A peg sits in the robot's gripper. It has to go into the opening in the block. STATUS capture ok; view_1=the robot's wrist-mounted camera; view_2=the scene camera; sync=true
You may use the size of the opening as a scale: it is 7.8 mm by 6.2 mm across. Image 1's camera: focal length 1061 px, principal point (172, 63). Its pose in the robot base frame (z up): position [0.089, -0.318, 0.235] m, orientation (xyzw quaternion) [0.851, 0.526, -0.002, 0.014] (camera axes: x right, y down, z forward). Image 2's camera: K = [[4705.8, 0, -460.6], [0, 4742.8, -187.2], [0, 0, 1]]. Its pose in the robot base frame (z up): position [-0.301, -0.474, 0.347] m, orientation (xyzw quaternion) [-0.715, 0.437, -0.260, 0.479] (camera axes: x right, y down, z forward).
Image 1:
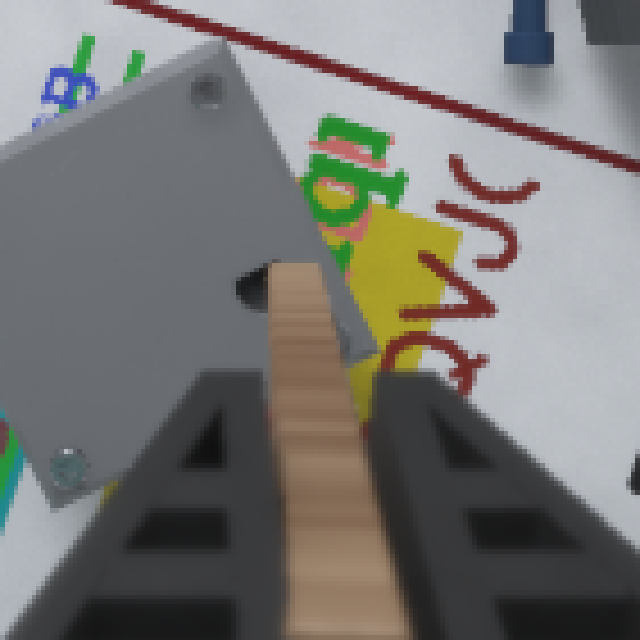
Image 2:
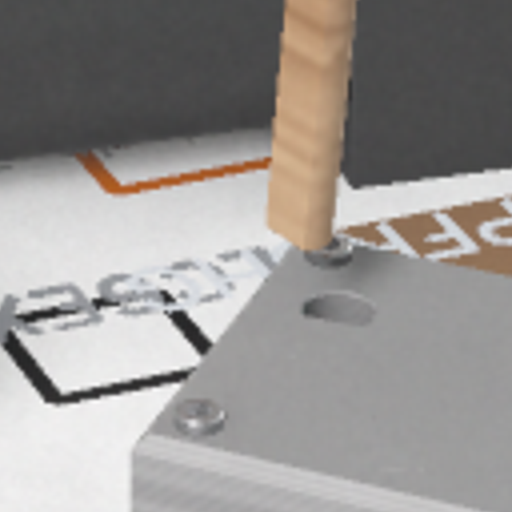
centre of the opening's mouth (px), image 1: (263, 285)
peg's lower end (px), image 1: (295, 278)
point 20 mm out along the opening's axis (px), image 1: (274, 323)
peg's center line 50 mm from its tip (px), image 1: (316, 431)
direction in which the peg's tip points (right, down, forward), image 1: [0.08, -0.05, 1.00]
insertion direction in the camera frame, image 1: [0.02, -0.02, 1.00]
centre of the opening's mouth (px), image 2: (339, 310)
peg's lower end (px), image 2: (298, 235)
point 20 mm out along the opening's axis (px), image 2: (343, 145)
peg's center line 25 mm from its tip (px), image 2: (318, 29)
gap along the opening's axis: 8.6 mm
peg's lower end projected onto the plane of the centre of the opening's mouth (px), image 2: (296, 305)
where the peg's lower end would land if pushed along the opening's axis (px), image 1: (288, 265)
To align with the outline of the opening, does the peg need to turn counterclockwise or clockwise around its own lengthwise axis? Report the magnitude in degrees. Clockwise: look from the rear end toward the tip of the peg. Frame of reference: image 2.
counterclockwise, 27°
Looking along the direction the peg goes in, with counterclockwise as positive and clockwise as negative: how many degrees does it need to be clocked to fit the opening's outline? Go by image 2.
27°
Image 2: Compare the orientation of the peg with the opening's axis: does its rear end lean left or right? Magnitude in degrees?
right, 4°
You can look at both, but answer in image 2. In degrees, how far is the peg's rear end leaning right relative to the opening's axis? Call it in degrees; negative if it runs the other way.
4
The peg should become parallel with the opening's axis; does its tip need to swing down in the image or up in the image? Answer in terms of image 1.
down
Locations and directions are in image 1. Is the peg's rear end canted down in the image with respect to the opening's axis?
yes
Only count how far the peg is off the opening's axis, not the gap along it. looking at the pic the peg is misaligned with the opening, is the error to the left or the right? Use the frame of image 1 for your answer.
to the right
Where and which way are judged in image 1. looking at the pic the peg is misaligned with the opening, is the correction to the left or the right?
to the left
